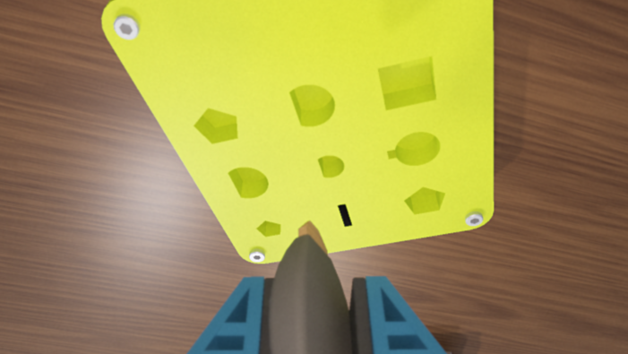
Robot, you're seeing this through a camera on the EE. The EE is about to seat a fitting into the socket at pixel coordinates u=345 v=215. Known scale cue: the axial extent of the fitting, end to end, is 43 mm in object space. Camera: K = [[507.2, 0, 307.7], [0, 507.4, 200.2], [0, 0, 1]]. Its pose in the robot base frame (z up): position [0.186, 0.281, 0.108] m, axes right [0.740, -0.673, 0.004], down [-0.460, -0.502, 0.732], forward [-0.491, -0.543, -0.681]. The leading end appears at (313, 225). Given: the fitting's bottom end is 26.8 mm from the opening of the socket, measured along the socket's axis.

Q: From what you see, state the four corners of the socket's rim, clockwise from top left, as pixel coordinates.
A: (336, 205), (345, 203), (352, 225), (344, 227)

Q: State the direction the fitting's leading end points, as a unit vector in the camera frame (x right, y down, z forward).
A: [0.00, -0.73, 0.68]

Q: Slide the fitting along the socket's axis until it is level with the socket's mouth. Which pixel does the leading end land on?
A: (311, 142)

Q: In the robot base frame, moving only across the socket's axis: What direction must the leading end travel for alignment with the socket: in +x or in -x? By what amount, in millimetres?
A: -x, 11 mm

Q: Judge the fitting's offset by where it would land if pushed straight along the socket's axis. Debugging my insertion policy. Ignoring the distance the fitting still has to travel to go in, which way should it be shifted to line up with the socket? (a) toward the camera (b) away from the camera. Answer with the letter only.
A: b

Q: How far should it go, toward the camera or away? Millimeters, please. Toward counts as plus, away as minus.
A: -28 mm

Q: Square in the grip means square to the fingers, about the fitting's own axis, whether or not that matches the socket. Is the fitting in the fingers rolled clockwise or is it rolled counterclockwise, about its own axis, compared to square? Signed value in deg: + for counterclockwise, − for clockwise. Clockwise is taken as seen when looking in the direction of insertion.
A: 29

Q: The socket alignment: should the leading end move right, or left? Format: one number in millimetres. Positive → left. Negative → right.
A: -8

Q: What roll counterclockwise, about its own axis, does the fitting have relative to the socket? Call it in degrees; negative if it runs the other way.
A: 14

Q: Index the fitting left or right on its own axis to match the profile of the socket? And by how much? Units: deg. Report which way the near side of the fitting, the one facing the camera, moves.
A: right, 14 degrees

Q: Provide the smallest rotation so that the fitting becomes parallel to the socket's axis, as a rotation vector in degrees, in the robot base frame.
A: [0, 0, 0]

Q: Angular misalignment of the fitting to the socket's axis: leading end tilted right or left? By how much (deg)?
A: 0 degrees

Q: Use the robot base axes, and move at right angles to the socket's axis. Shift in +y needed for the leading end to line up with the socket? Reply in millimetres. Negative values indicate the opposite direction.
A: -27

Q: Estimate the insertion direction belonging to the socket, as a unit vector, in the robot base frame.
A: [0.00, 0.00, -1.00]

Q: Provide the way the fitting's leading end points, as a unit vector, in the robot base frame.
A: [0.00, 0.00, -1.00]
